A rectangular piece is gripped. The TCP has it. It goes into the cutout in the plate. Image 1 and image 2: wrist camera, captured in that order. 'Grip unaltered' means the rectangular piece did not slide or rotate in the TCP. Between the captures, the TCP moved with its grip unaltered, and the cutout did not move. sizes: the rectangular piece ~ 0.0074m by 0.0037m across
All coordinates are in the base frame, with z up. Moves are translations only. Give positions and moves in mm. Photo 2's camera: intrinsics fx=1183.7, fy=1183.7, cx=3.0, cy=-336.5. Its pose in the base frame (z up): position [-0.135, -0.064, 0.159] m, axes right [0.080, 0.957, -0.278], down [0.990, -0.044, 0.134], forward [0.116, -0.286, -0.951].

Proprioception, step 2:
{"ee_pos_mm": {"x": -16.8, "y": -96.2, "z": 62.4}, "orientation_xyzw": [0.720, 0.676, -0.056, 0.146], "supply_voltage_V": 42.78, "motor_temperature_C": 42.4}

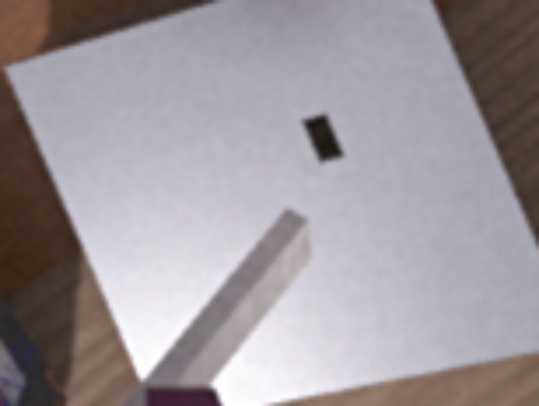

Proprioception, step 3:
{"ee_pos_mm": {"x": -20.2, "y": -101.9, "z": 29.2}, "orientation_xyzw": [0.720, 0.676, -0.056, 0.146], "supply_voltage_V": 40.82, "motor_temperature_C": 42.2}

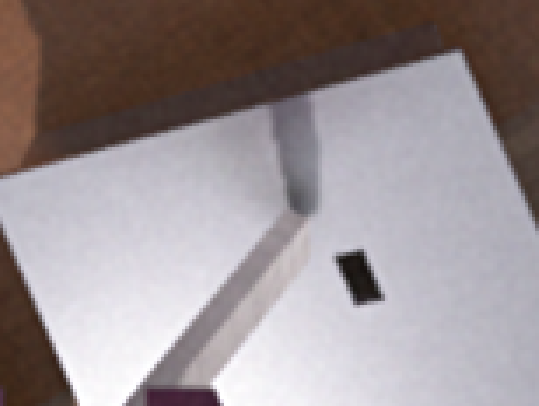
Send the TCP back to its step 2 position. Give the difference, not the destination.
{"x": 3.4, "y": 5.7, "z": 33.2}
